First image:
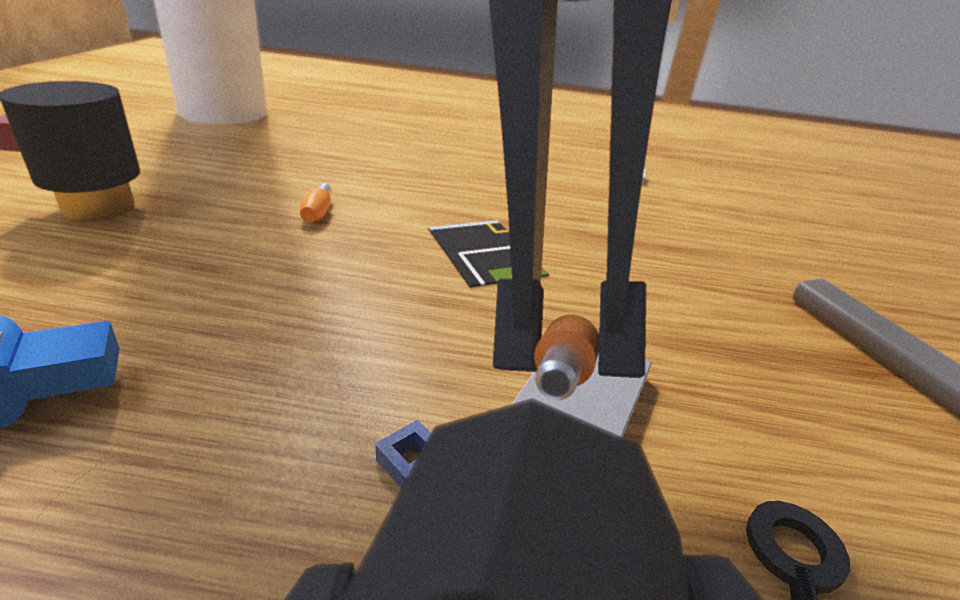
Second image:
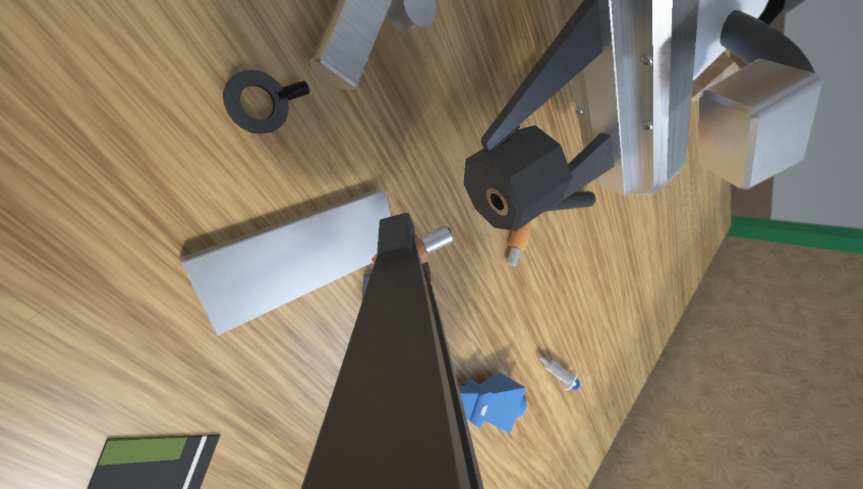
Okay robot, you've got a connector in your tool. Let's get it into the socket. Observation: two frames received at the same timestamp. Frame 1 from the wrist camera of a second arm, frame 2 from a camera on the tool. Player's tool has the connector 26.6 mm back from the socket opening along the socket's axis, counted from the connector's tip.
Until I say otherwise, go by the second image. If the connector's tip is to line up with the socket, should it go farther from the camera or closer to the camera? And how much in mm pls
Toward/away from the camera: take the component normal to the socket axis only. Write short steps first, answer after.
The second image: leading end at (450, 232), socket at (497, 201)
The first image: leading end at (554, 382), socket at (534, 474)
Let g be the gap along the axis, d the offset away from the second image's camera, and s the offset downward in the second image
s ≈ 0.0 mm
In the second image it looks 23.2 mm out along the axis: 0.87 g + 0.48 d = 23.2
In the first image it looks 17.2 mm out along the axis: 0.64 g - 0.66 d + 0.39 s = 17.2
Solving: g = 26.7 mm, d = -0.1 mm
So: Farther, 0.1 mm
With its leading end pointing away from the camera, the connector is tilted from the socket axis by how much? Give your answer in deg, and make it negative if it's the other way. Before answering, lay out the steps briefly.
If it were straight, the connector would be seen about 70° from end-on
It's seen about 74° from end-on
Its rear end leans 74 - 70 = 4° farther from the camera, so its leading end points closer to the camera
So: -4
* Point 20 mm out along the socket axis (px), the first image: (550, 401)
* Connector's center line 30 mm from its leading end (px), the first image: (573, 338)
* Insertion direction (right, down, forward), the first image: [-0.23, 0.36, -0.90]
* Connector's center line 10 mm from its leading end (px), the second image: (429, 242)
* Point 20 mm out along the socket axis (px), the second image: (462, 224)
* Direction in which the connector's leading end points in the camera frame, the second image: [0.88, -0.42, 0.21]
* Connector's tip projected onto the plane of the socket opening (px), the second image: (497, 201)
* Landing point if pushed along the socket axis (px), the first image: (535, 474)
